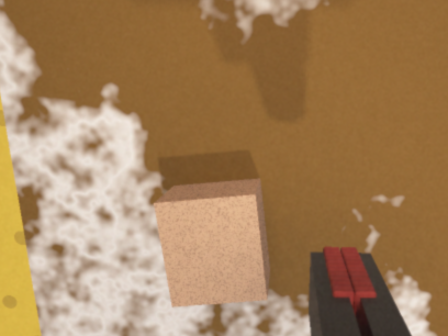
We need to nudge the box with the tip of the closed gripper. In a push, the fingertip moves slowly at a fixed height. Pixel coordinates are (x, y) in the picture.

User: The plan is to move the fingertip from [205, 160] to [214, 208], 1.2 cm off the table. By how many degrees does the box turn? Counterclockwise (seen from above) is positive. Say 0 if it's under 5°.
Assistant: 0

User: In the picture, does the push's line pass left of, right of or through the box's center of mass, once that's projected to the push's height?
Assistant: Through it

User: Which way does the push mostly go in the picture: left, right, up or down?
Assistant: down
